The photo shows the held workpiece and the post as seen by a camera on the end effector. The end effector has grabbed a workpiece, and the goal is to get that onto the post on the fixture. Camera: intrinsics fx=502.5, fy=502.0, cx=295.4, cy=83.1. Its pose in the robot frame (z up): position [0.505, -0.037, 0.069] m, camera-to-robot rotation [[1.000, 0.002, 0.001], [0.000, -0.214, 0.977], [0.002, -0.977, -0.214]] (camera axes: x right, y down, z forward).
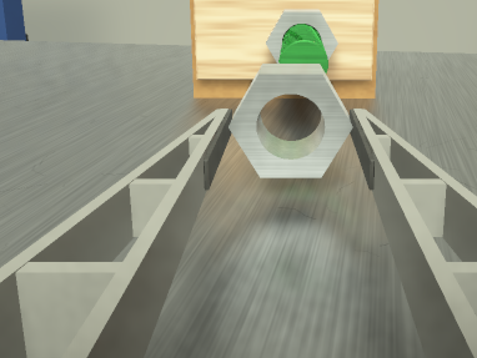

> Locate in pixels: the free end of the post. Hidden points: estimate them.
(303, 64)

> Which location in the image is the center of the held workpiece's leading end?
(291, 111)

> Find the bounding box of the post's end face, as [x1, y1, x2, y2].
[280, 41, 326, 87]

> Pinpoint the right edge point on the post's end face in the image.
(327, 64)

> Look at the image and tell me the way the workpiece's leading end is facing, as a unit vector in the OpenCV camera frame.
[0.00, -0.22, 0.98]

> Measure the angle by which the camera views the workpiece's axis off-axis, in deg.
16 degrees

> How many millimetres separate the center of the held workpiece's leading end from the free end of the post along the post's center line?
Unclear from nearly end-on: probably 30 to 50 mm. A side view would settle it.

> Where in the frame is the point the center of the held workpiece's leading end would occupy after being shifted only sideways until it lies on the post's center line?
(305, 82)

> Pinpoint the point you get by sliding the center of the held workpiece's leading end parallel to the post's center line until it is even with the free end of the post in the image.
(291, 89)

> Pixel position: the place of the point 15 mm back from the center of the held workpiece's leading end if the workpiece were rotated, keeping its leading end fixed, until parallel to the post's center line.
(290, 125)

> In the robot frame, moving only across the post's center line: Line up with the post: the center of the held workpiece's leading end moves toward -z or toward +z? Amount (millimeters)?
+z, 9.8 mm

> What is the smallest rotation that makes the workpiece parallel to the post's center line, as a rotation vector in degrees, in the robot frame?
[0, 0, 0]

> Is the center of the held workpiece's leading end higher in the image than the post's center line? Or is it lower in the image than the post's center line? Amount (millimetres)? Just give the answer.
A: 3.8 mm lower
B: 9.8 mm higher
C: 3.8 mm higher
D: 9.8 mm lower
D

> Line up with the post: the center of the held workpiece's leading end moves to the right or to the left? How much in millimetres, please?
right, 4.6 mm

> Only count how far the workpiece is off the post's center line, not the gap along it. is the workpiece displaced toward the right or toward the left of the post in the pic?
toward the left

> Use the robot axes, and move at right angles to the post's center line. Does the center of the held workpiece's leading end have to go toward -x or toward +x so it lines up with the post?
+x

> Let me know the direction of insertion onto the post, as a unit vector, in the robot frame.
[0.00, 1.00, 0.00]

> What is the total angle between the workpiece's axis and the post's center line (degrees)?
0 degrees
